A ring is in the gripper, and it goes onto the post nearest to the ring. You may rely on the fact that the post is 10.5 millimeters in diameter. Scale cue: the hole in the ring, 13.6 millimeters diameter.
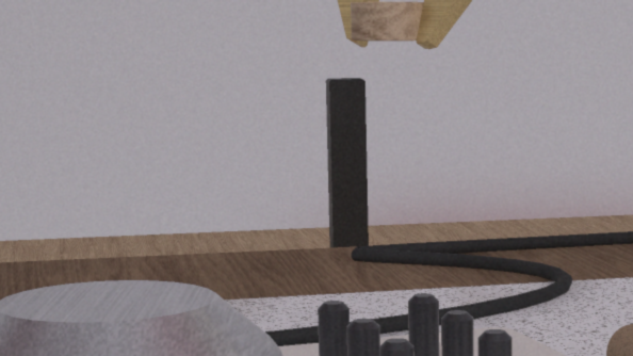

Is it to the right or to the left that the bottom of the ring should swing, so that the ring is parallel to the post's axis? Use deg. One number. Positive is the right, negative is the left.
0
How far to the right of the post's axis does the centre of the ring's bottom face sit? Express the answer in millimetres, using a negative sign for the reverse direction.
-1
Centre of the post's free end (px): (396, 340)
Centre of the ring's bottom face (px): (389, 39)
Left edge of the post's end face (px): (385, 340)
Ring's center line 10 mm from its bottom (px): (389, 4)
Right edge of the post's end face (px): (407, 340)
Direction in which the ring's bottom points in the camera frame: [0.00, 0.98, 0.19]
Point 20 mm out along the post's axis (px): (395, 274)
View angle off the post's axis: 78°
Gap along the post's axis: 89 mm
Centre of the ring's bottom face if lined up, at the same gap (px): (391, 39)
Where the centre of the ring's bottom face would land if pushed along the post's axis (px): (394, 340)
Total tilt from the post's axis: 0°
